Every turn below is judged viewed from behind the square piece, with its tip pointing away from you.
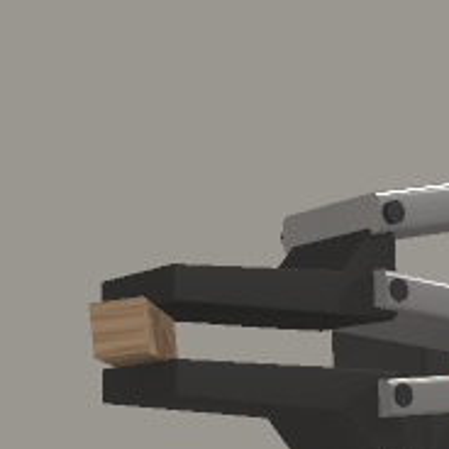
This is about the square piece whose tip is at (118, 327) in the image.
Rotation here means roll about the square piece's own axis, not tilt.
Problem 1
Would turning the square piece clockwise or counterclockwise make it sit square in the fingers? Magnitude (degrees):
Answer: 4° counterclockwise
